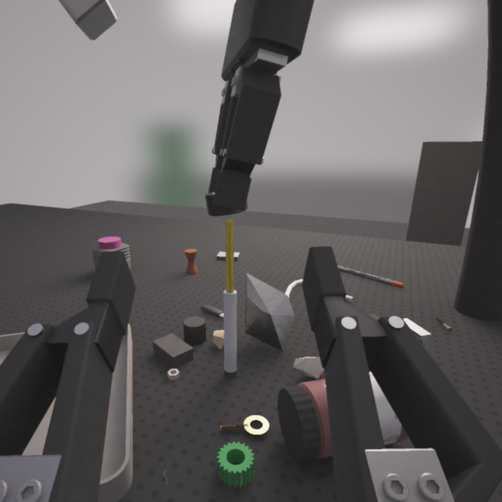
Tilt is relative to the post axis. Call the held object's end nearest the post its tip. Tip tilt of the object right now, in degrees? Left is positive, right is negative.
-9°
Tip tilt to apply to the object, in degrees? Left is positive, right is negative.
+9°
